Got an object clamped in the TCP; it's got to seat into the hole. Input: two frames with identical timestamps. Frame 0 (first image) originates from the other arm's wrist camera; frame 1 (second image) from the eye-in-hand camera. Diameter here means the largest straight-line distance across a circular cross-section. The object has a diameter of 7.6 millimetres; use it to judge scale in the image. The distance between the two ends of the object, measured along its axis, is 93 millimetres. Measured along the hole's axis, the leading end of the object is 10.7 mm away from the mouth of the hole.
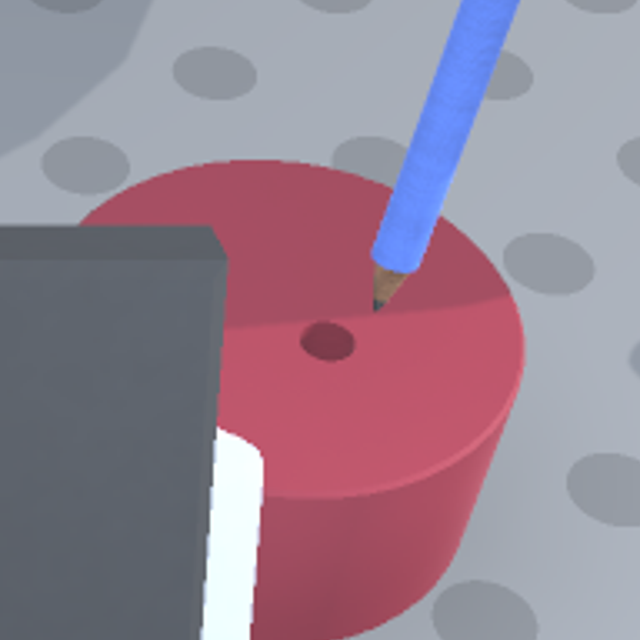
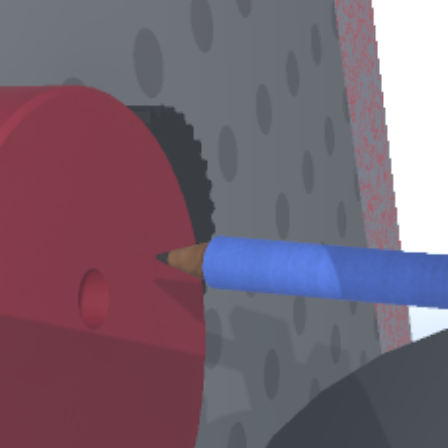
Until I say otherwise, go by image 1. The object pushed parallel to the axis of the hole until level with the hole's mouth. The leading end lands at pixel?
(361, 361)

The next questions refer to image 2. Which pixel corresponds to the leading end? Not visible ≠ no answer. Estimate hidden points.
(157, 257)

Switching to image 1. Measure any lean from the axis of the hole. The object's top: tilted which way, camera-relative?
Away from the camera.

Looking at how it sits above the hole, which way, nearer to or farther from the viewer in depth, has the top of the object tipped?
Away from the viewer

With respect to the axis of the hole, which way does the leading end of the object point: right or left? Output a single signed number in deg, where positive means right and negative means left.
-4

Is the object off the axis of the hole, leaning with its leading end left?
yes

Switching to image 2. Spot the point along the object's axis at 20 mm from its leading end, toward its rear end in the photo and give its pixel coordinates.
(287, 268)

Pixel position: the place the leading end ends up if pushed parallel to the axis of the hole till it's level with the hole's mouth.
(81, 259)

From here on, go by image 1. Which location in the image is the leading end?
(376, 310)

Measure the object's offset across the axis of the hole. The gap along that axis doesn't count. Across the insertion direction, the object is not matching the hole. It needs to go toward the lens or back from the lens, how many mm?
Back from the lens, 3 mm.

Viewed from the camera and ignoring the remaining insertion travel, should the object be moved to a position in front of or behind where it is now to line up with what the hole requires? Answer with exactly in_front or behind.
behind

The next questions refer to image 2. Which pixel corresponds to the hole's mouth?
(93, 299)

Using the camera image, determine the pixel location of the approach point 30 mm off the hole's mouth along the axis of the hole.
(300, 292)

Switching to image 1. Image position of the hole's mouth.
(327, 341)
